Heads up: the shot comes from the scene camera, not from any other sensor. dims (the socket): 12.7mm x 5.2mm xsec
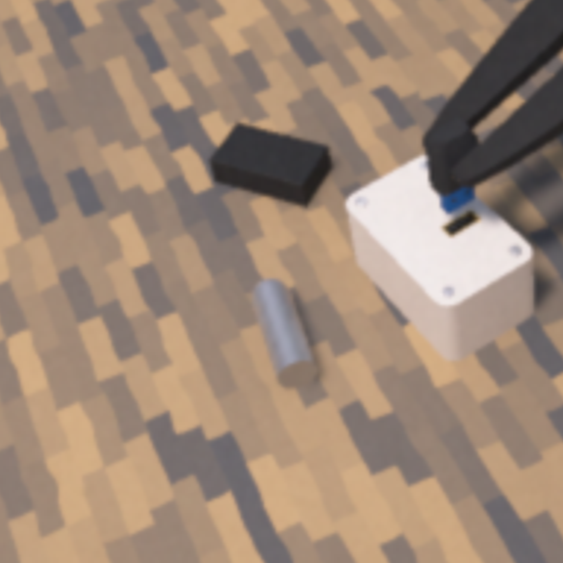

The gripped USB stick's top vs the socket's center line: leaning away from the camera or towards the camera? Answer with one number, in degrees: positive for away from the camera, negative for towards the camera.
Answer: 0

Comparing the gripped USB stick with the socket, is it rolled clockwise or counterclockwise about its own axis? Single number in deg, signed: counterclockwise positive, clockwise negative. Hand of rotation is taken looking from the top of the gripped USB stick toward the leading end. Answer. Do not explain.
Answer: 0

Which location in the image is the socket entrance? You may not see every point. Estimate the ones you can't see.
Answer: x=461, y=223

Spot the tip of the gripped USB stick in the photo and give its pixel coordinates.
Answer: x=457, y=203

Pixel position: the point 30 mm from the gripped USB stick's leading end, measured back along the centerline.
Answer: x=451, y=141

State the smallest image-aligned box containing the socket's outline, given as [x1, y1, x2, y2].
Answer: [441, 210, 480, 236]

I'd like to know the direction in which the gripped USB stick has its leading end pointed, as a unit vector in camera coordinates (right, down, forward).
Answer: [0.12, 0.72, 0.68]

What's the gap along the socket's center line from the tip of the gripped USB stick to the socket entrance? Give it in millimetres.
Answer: 9 mm

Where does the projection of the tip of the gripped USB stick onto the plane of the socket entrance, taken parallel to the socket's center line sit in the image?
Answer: x=459, y=220

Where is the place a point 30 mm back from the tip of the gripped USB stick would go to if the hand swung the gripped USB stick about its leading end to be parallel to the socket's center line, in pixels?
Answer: x=451, y=141
